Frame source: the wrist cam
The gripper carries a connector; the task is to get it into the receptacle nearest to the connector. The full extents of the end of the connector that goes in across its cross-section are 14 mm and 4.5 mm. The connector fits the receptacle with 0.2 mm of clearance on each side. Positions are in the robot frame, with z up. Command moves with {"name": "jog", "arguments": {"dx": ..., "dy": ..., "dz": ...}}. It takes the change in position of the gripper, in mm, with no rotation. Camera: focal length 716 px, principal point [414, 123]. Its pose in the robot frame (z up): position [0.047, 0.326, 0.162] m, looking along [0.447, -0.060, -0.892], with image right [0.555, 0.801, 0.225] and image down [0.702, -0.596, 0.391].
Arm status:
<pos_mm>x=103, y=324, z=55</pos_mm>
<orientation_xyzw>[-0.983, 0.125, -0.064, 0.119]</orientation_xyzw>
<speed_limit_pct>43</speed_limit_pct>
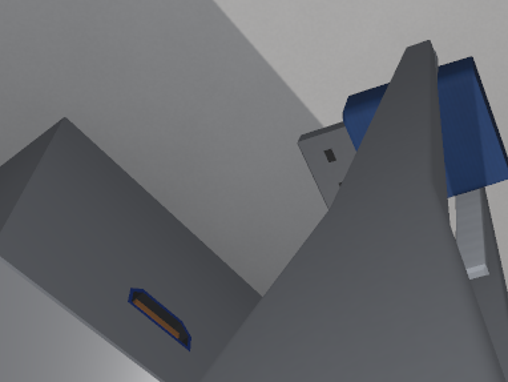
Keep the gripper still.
{"name": "jog", "arguments": {"dx": 0, "dy": 0, "dz": 0}}
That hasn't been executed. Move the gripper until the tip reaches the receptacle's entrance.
{"name": "jog", "arguments": {"dx": 9, "dy": -42, "dz": -10}}
